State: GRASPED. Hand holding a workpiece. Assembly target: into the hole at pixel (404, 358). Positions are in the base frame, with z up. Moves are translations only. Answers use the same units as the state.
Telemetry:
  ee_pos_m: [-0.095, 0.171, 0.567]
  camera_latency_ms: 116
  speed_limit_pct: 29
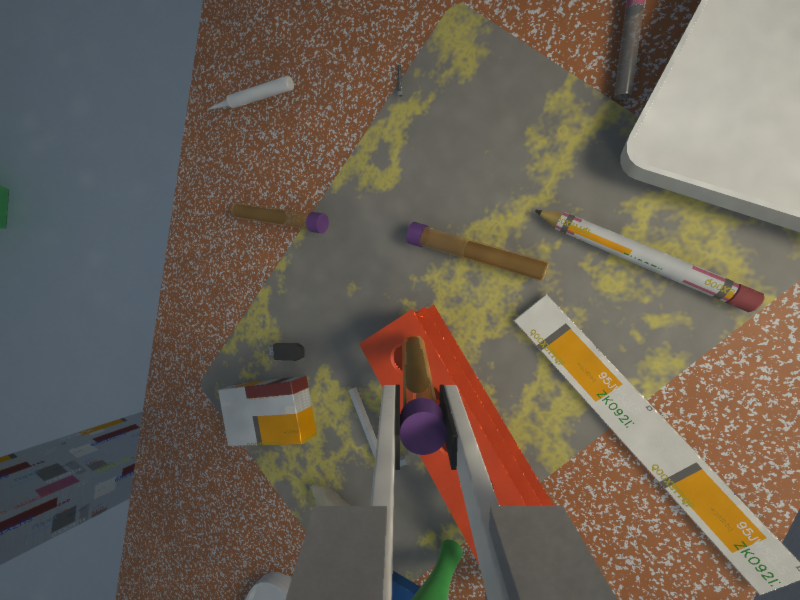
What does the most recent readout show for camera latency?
116 ms
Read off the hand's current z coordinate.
0.567
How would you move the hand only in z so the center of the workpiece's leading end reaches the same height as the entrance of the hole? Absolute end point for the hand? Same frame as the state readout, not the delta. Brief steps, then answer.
Now at [-0.095, 0.171, 0.567]
Move by [0.000, 0.000, -0.011]
x: -0.095 + 0.000 = -0.095
y: 0.171 + 0.000 = 0.171
z: 0.567 - 0.011 = 0.556
Final answer: [-0.095, 0.171, 0.556]
